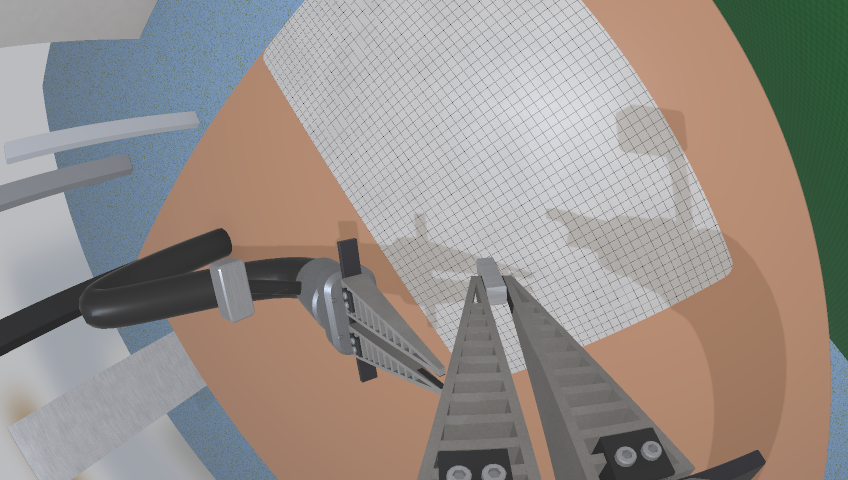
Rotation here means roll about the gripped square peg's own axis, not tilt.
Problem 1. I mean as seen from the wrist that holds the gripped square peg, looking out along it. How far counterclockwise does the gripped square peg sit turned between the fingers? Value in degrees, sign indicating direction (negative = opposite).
6.4
